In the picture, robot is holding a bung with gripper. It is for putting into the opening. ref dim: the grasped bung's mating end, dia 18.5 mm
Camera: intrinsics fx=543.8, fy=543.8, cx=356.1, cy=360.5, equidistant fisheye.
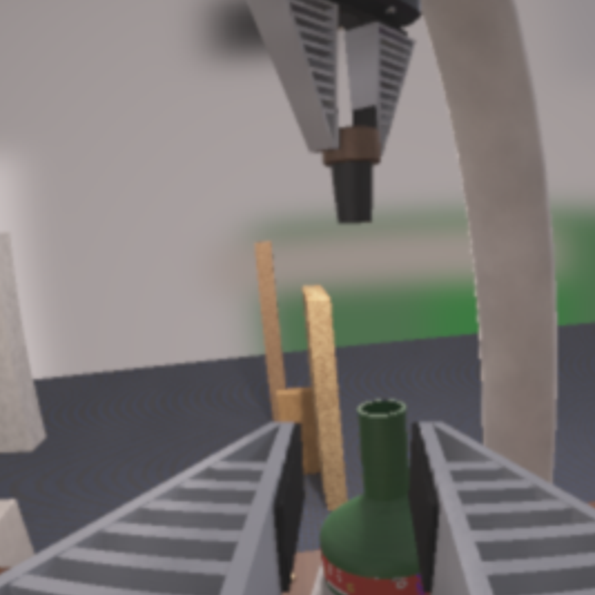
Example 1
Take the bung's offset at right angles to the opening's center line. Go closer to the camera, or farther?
Closer.
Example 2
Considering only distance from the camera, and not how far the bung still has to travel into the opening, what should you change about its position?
Move it closer to the camera
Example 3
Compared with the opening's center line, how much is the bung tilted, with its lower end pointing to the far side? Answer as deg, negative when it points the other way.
-2
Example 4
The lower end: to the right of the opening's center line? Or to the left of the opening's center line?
left
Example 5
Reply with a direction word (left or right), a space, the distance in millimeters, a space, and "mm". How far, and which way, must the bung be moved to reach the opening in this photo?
right 6.2 mm
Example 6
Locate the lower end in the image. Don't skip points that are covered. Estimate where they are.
(354, 223)
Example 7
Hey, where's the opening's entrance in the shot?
(381, 407)
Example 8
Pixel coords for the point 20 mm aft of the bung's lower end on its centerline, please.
(352, 178)
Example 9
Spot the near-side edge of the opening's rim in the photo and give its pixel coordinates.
(382, 414)
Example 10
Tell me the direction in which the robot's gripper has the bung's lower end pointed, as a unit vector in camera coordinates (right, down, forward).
[0.05, 0.97, 0.22]
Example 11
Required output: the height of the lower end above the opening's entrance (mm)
80.6
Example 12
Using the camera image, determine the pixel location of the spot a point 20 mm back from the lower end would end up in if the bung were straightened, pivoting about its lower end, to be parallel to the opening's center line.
(351, 178)
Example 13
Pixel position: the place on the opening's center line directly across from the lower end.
(369, 222)
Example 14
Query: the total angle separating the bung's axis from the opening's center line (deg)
2
